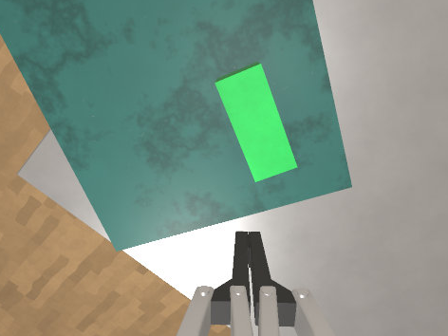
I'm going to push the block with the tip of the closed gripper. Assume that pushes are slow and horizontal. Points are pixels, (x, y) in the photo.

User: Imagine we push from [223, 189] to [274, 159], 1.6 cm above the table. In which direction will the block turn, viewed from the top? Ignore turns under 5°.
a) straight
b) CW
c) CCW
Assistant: c
